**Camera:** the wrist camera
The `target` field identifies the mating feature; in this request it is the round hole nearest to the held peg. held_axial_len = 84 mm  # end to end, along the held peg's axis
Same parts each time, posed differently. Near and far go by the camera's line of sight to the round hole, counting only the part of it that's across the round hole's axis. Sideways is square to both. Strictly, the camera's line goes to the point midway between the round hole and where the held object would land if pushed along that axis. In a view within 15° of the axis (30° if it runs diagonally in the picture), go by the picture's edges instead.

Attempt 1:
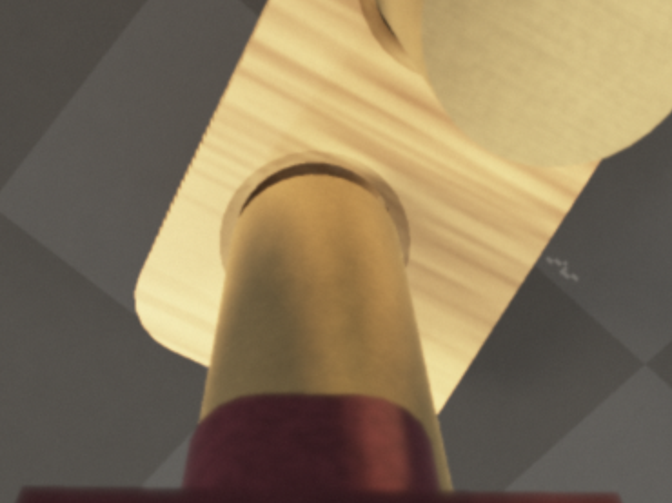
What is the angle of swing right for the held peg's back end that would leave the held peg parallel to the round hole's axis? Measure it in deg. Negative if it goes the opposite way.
0
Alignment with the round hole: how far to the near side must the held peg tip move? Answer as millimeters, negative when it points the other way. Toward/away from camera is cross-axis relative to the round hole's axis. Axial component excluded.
-2.2
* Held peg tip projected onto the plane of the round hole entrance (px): [314, 229]
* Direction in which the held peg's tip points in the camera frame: [0.00, -0.47, 0.88]

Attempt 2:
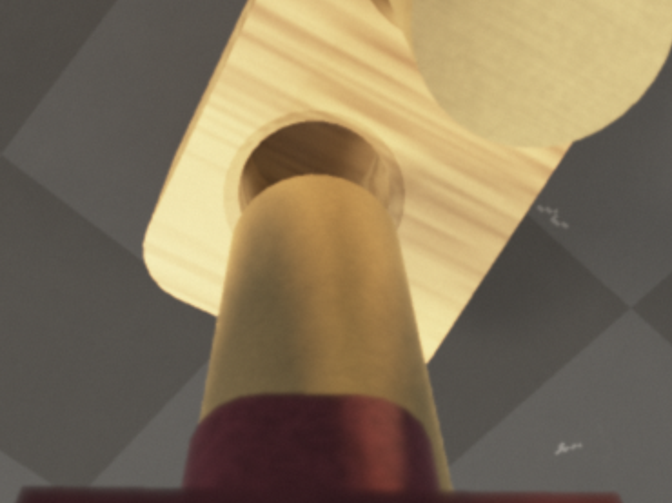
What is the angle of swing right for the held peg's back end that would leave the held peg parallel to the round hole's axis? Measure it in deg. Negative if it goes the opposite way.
0
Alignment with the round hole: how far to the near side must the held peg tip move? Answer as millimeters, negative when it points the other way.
0.0
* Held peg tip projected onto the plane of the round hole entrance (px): [314, 200]
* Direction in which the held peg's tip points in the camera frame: [0.00, -0.47, 0.88]

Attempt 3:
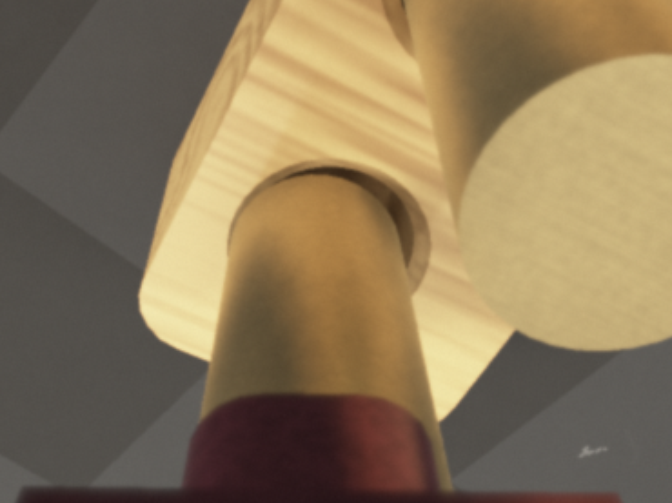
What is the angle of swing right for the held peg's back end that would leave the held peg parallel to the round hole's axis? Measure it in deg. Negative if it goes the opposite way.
0
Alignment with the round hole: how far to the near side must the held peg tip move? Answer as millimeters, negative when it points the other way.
-0.8
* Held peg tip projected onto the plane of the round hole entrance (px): [315, 246]
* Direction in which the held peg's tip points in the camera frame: [0.00, -0.47, 0.88]

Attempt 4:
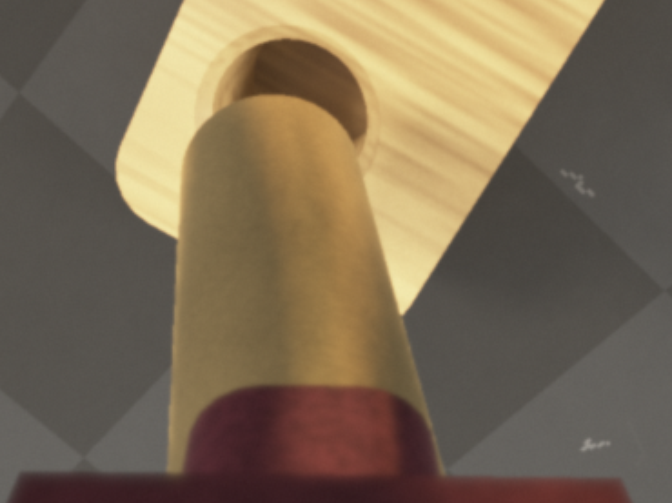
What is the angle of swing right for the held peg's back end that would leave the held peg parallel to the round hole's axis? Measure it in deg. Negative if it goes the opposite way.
-14
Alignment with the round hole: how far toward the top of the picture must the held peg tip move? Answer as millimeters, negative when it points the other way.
2.2
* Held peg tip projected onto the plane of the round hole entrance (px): [299, 139]
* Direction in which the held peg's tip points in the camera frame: [-0.08, -0.59, 0.80]

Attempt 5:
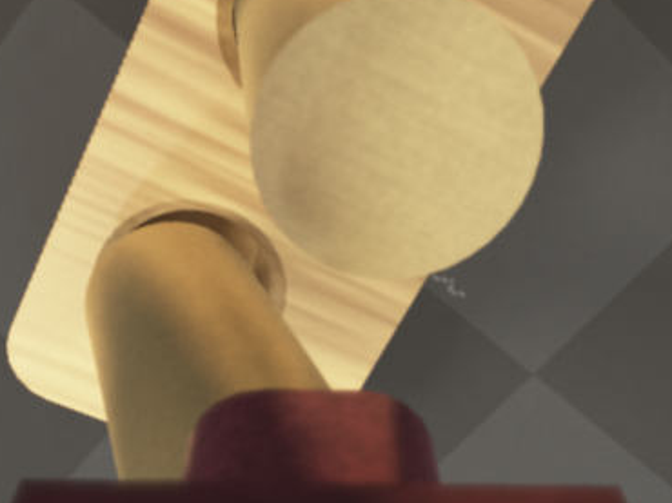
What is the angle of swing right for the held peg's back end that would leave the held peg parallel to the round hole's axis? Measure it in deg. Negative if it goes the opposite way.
-11
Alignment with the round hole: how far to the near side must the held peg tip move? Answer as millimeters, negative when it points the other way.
-1.9
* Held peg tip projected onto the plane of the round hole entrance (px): [173, 278]
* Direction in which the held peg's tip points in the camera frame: [-0.27, -0.39, 0.88]

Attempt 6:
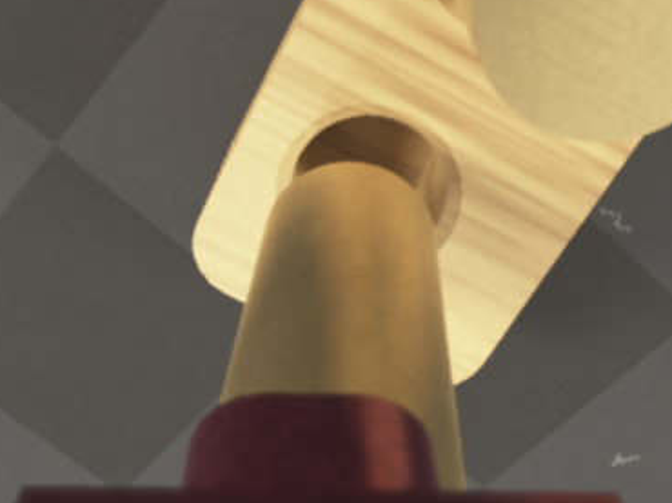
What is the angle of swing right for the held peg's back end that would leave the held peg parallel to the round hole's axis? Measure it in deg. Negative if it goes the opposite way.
0
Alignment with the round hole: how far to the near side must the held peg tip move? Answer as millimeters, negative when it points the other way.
0.0
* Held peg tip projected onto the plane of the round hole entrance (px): [352, 196]
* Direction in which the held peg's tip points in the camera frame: [0.06, -0.49, 0.87]

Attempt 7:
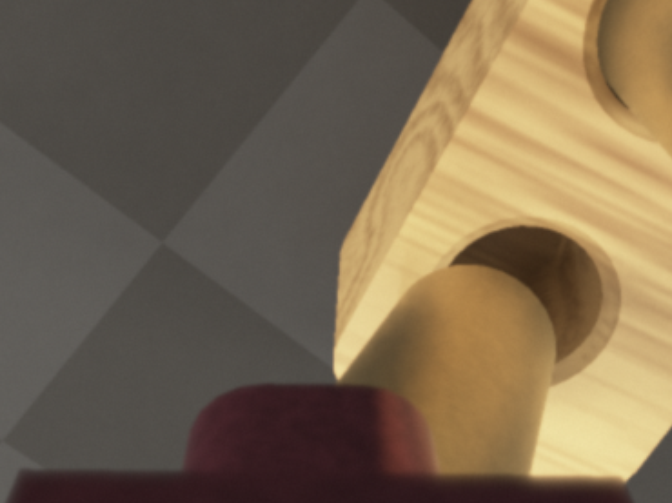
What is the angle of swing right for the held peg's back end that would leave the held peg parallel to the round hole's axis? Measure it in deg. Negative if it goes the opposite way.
11
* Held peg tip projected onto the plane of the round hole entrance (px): [464, 318]
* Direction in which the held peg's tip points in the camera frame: [0.30, -0.32, 0.90]

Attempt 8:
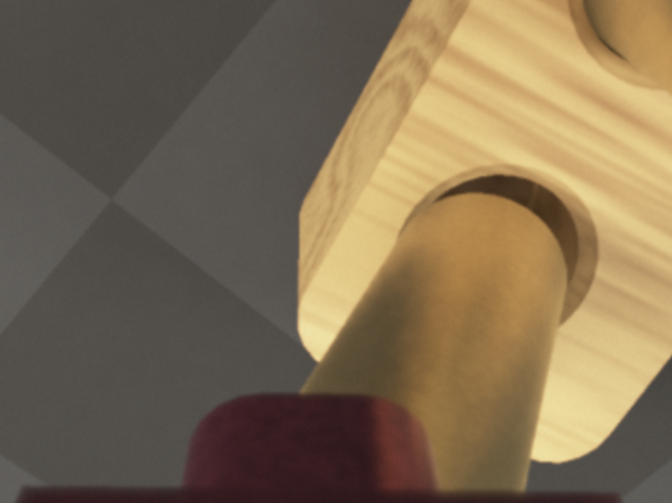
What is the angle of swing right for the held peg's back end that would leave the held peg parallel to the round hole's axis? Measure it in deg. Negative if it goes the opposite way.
16
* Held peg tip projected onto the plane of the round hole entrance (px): [472, 263]
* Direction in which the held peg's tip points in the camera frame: [0.30, -0.44, 0.85]
